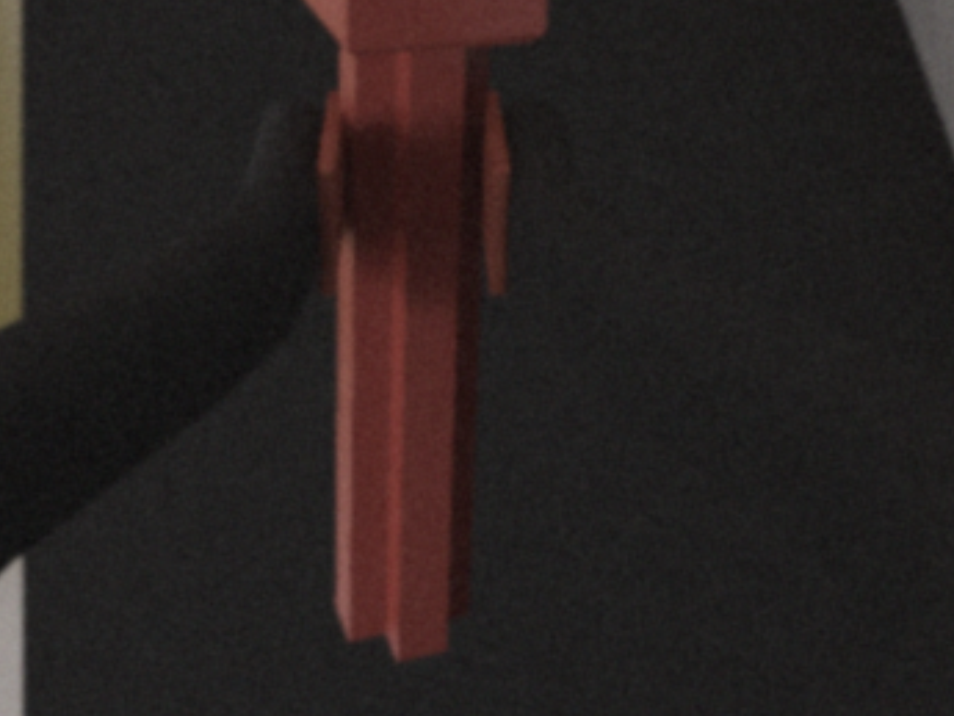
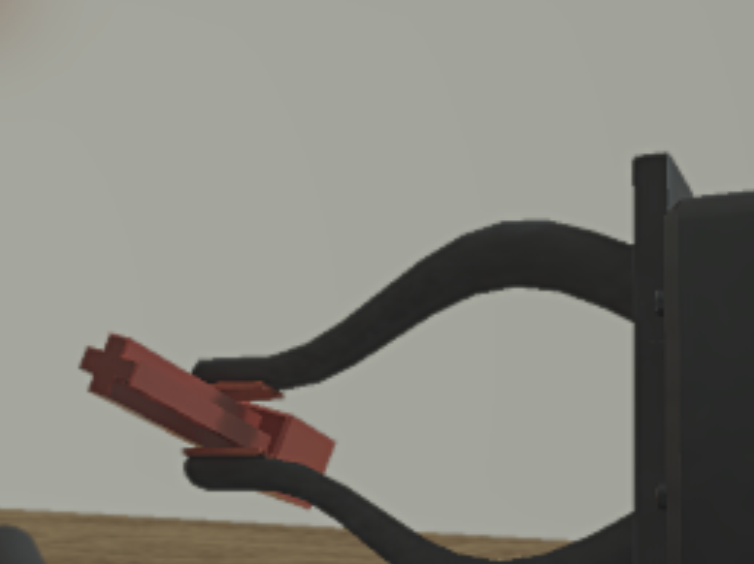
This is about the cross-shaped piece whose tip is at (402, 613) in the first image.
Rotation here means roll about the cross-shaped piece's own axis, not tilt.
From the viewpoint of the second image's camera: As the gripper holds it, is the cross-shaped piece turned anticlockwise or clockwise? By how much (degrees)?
18° clockwise

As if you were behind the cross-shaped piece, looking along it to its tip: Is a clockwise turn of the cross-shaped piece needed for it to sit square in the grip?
yes
